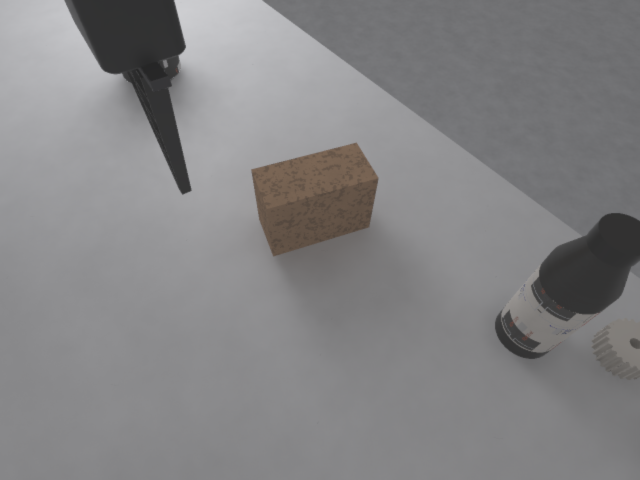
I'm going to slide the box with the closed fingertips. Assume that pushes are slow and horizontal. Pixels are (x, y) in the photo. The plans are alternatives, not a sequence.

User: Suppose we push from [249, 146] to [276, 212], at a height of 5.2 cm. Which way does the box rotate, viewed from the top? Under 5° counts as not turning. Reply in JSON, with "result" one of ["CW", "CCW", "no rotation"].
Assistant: {"result": "CCW"}

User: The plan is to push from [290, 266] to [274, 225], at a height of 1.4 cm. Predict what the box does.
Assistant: It slides, and turns clockwise by about 35° (seen from above).

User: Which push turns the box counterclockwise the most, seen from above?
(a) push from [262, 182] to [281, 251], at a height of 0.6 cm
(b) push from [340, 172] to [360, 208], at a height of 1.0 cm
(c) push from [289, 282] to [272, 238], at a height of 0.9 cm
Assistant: (a)

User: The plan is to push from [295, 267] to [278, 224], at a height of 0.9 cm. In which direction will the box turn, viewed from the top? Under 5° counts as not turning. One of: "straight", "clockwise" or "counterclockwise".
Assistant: clockwise

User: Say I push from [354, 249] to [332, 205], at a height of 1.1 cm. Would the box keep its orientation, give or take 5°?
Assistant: No.
